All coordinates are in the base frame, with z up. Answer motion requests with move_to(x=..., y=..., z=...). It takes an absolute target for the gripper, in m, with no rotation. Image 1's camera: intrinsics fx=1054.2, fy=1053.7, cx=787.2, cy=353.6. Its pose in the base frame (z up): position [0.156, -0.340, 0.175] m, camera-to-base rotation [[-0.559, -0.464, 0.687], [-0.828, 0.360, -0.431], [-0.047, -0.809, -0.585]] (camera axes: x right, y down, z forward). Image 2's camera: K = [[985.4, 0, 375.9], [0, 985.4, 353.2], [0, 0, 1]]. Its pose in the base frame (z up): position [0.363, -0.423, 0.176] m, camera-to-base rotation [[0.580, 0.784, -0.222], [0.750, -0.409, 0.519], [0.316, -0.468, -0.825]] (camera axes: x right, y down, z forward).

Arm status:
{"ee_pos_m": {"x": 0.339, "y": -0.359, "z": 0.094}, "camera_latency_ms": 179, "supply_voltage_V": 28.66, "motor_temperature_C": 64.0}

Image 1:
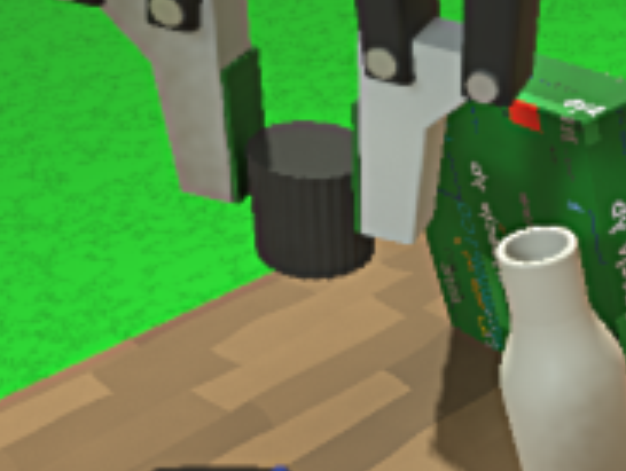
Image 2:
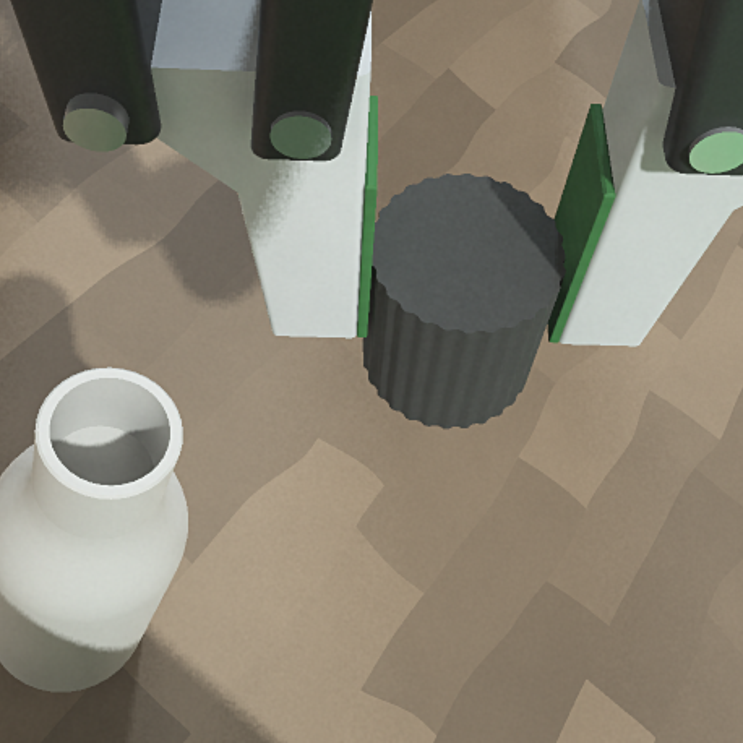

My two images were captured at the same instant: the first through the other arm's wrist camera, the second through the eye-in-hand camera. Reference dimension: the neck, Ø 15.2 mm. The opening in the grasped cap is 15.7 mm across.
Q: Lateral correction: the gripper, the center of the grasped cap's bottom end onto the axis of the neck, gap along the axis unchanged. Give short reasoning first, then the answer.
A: Now at {"x": 0.339, "y": -0.359, "z": 0.094}
Move by {"x": -0.012, "y": -0.036, "z": 0.000}
x: 0.339 - 0.012 = 0.327
y: -0.359 - 0.036 = -0.395
z: 0.094 + 0.000 = 0.094
So: move_to(x=0.327, y=-0.395, z=0.094)

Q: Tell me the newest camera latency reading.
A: 179 ms

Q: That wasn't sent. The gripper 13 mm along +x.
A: move_to(x=0.352, y=-0.359, z=0.094)
